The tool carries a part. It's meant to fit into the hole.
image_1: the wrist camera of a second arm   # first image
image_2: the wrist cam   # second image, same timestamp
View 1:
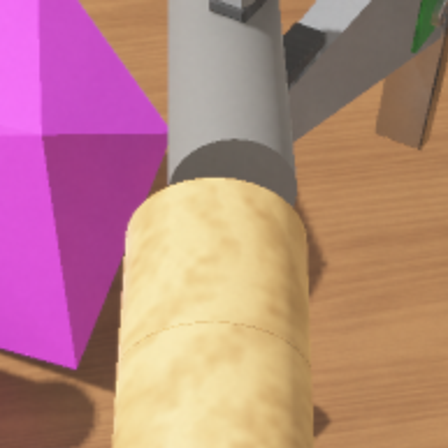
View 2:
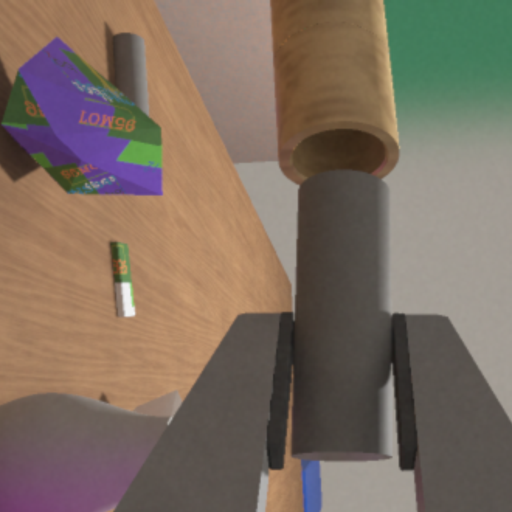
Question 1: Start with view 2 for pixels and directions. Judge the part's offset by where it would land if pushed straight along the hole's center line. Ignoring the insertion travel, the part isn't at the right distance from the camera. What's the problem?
It's too close to the camera.
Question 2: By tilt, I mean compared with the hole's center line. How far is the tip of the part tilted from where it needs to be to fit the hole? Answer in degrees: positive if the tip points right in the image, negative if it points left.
+5°
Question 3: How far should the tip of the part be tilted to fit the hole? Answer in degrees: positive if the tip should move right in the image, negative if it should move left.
-5°
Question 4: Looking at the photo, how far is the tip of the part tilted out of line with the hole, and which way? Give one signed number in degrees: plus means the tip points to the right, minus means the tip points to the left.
5°
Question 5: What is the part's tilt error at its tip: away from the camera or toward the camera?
The tip is off by 2° toward the camera.
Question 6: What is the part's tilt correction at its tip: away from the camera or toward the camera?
The tip needs 2° away from the camera.
